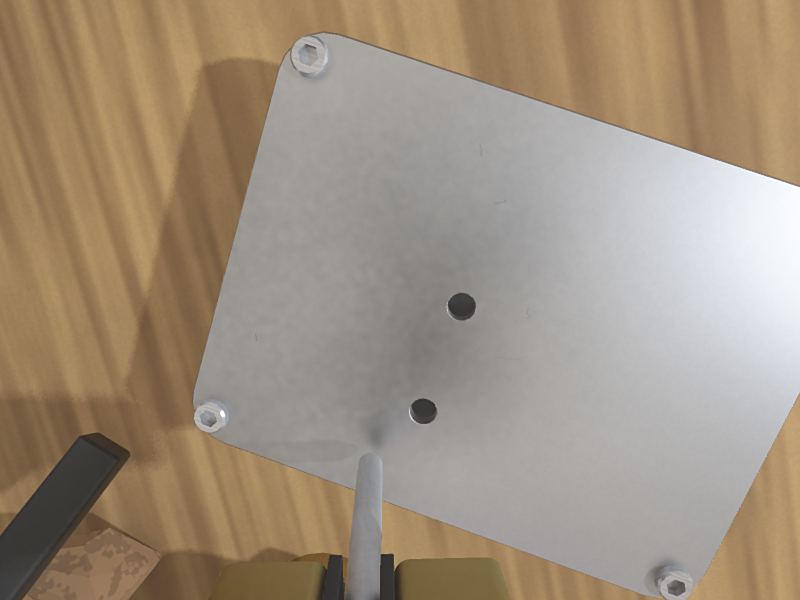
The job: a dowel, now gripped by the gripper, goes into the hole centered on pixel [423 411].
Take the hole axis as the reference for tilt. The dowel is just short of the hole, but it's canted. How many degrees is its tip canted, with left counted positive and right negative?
+7°

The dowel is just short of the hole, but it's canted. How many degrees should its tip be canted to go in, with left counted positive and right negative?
-7°

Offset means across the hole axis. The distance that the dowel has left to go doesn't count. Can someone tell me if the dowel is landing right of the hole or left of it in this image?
It's landing left of it.

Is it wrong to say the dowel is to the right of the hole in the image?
Yes

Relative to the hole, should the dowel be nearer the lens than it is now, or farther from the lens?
Nearer

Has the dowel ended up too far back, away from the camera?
Yes
